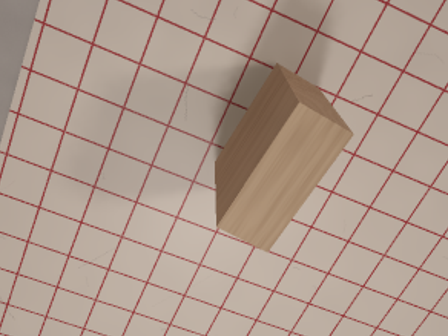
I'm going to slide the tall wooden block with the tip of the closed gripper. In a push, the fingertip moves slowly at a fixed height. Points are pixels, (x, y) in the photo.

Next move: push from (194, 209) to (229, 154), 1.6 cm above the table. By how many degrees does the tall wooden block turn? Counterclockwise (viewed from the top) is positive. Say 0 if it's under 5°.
-9
